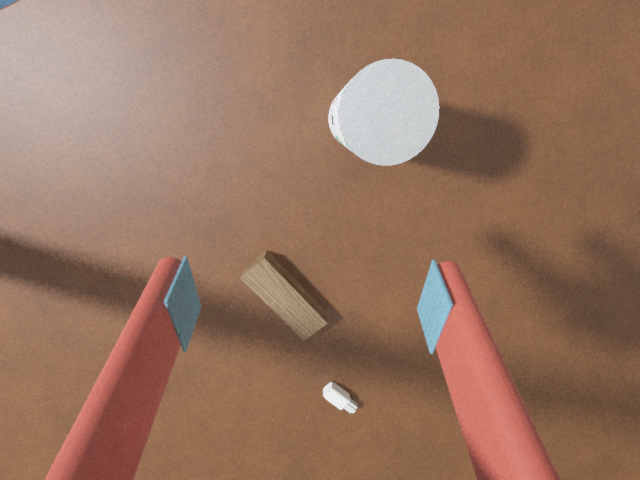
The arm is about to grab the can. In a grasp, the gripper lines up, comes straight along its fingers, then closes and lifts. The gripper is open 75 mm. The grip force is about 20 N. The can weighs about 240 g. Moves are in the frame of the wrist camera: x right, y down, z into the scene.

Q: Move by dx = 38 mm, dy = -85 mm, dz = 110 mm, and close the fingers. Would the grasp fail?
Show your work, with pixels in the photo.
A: Open fingertips: [315, 129] and [430, 132]
Their height above the table: 93 mm
Way in: clear.
The fingers overlap it by 44 mm from their tips.
Width at the pads: 52 mm
Once gripped, the pads press on it head-on.
Weight: about 240 g
Center of mass: [369, 116]
The pads can hold that.
Answer: No.

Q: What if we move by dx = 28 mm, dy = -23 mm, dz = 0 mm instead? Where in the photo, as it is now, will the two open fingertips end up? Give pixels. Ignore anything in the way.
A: [280, 212] and [508, 216]

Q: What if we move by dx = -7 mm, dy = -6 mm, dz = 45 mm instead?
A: [214, 257] and [378, 259]

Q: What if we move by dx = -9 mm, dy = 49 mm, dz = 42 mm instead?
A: [208, 381] and [375, 382]

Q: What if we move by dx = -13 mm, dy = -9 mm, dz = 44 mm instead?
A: [201, 249] and [366, 252]
